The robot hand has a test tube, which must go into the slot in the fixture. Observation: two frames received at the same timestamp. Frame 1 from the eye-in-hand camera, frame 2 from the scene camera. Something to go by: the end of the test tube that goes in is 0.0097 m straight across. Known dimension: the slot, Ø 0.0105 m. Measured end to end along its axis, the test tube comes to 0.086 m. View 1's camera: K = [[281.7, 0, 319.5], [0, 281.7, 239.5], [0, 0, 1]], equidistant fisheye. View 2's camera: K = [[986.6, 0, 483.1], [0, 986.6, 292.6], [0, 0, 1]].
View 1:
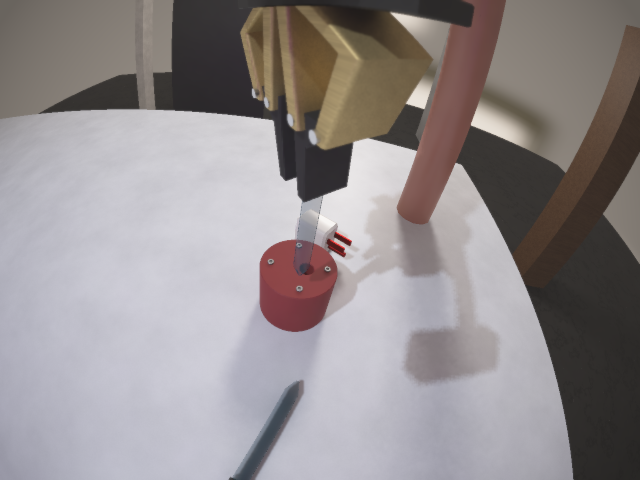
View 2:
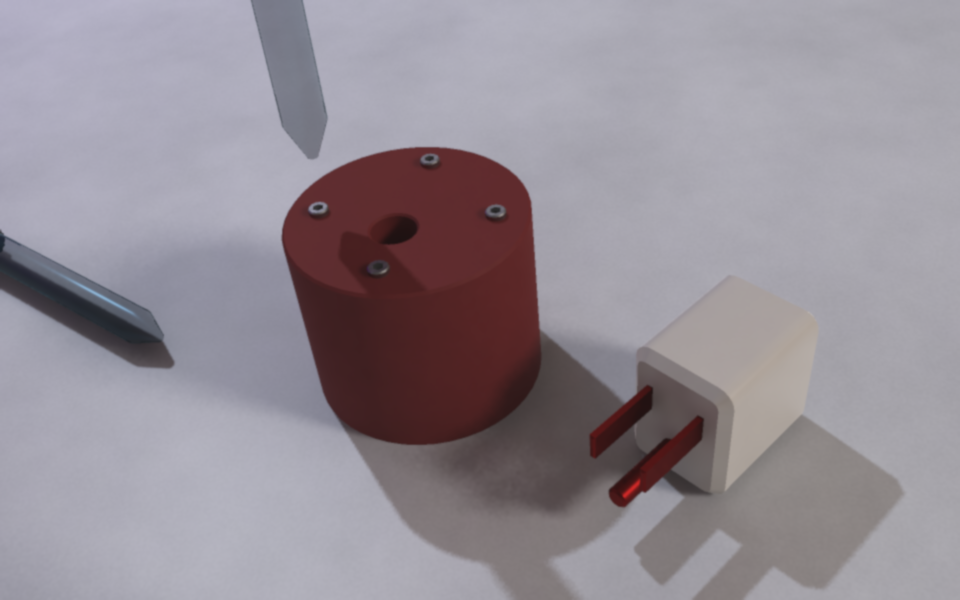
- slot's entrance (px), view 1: (306, 268)
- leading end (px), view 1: (299, 274)
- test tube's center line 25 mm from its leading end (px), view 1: (304, 246)
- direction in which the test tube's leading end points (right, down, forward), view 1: [-0.15, 0.72, 0.68]
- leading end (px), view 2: (312, 156)
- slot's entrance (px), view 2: (393, 228)
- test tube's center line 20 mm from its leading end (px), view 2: (293, 73)
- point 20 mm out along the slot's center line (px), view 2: (379, 150)
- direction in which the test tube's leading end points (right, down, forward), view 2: [0.08, 0.76, 0.65]
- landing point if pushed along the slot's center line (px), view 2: (325, 209)
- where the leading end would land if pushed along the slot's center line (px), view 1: (297, 287)

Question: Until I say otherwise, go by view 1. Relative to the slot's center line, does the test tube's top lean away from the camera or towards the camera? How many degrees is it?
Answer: 0 degrees

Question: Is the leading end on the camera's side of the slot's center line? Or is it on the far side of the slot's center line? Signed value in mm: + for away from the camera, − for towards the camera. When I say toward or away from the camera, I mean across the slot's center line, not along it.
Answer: -18.1

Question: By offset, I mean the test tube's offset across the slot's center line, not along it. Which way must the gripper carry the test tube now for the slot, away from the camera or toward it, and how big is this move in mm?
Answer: Away from the camera, 18.1 mm.

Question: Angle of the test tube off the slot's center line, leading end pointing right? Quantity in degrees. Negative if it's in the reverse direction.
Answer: 0
